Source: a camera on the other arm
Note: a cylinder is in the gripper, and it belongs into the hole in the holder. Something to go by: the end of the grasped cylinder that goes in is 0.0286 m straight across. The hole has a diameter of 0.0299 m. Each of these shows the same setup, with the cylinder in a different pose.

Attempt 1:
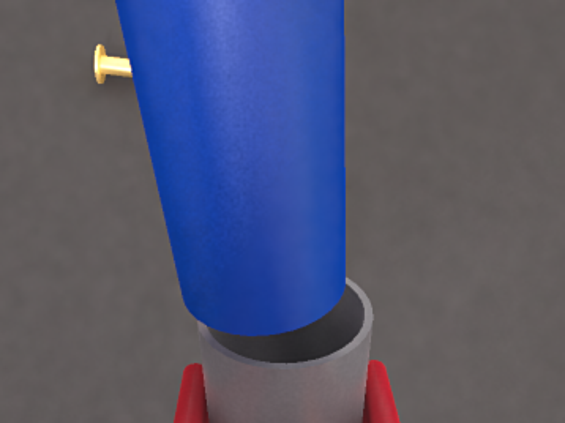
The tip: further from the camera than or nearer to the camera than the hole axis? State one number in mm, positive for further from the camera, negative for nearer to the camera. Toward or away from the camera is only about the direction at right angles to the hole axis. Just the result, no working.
-3.3

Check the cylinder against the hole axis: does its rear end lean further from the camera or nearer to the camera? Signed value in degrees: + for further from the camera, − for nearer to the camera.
-2
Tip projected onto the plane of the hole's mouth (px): (264, 322)
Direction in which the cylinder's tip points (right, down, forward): [0.07, 0.70, 0.71]
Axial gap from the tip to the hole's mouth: 8.8 mm

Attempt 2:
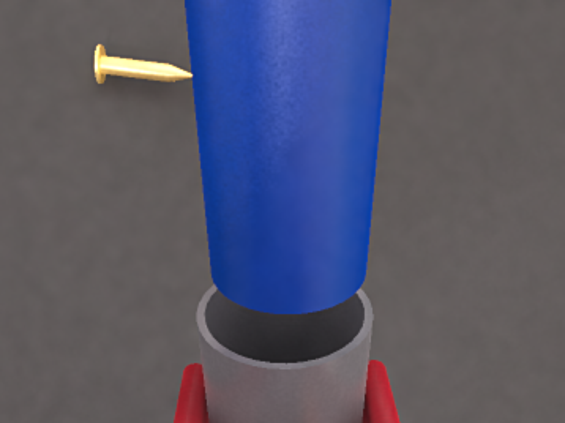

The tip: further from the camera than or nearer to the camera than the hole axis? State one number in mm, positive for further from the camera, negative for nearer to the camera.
+4.2

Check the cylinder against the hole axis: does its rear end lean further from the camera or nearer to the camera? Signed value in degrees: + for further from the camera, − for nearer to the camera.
0
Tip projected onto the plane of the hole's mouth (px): (288, 297)
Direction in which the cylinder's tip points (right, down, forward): [0.01, 0.73, 0.69]
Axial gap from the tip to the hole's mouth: 6.7 mm

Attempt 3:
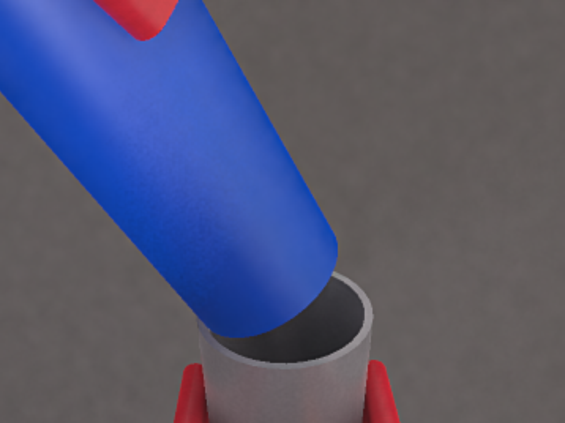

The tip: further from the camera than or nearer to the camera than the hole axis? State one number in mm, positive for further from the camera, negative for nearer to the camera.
+1.7

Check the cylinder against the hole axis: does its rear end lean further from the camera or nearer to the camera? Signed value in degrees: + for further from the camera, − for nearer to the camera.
-8
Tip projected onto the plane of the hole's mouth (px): (266, 305)
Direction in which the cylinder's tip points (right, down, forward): [0.46, 0.55, 0.70]
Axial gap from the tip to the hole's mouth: 6.8 mm

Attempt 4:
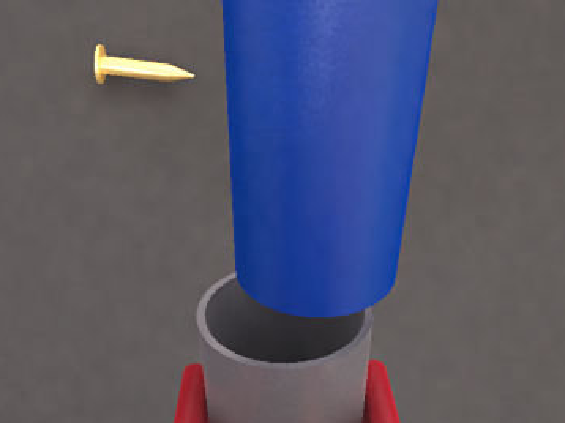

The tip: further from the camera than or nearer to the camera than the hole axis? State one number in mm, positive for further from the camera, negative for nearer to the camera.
+0.9

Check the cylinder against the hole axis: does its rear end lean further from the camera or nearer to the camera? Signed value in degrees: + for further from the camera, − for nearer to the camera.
-1
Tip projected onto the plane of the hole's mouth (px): (314, 308)
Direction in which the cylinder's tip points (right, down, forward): [-0.01, 0.72, 0.70]
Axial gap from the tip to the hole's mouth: 8.9 mm

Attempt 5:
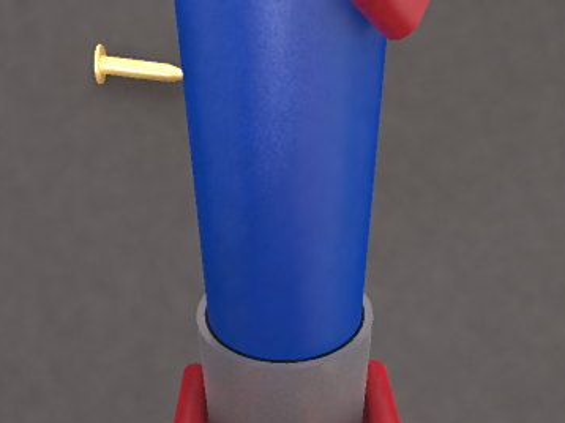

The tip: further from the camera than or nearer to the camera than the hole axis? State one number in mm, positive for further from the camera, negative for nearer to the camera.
0.0

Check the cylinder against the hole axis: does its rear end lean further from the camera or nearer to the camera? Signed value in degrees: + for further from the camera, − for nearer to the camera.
0
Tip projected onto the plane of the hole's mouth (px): (284, 310)
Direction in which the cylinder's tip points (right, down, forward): [0.01, 0.73, 0.69]
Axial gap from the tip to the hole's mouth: 0.2 mm

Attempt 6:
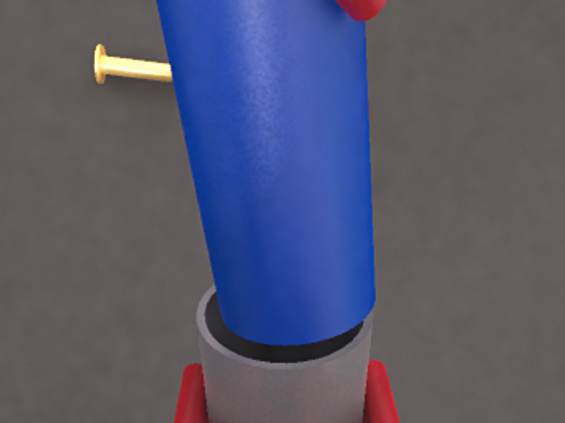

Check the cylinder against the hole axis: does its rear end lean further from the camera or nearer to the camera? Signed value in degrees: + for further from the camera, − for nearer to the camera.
+5
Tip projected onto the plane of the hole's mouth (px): (297, 310)
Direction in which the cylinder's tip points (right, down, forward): [0.12, 0.78, 0.61]
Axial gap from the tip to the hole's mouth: 2.2 mm

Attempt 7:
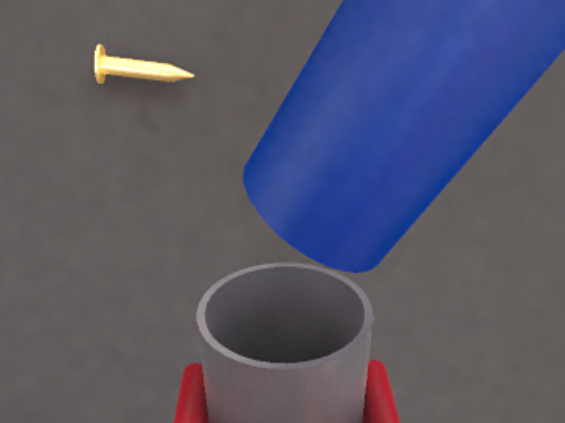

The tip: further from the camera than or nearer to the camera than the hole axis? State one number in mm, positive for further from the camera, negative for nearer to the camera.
+5.2

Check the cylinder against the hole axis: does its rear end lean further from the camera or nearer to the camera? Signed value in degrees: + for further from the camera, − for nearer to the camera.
-5
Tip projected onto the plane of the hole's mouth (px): (313, 294)
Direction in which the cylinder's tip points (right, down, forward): [-0.50, 0.57, 0.65]
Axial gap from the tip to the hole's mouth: 17.6 mm

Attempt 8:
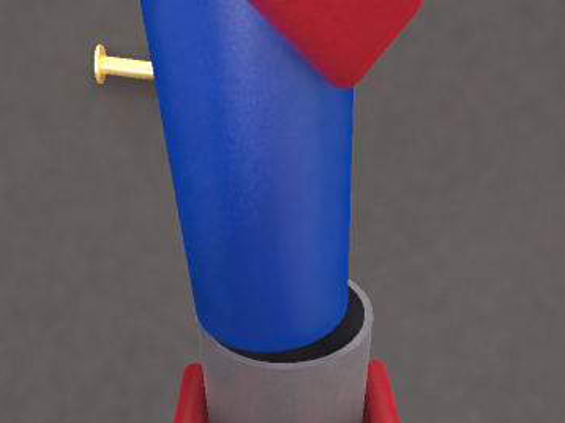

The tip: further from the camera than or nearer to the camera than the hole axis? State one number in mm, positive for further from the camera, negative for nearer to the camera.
+2.0

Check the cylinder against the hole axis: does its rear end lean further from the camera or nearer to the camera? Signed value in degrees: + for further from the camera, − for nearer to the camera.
-2
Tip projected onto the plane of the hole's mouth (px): (271, 304)
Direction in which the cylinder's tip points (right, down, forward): [0.05, 0.70, 0.71]
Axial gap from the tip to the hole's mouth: 0.9 mm
